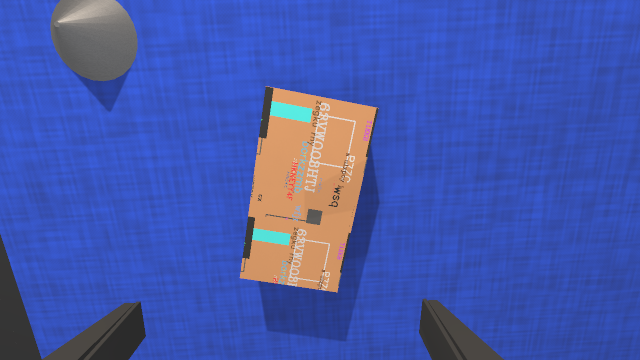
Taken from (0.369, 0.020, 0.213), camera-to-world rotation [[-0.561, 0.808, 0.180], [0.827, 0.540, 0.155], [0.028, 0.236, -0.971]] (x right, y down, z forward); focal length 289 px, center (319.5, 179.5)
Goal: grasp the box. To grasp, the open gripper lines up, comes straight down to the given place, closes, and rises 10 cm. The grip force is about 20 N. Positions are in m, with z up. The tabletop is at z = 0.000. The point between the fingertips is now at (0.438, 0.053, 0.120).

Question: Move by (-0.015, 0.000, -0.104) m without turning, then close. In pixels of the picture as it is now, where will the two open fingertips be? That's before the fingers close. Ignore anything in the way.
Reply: (236, 200) and (380, 200)

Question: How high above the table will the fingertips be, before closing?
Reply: 0.016 m

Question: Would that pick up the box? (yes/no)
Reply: yes
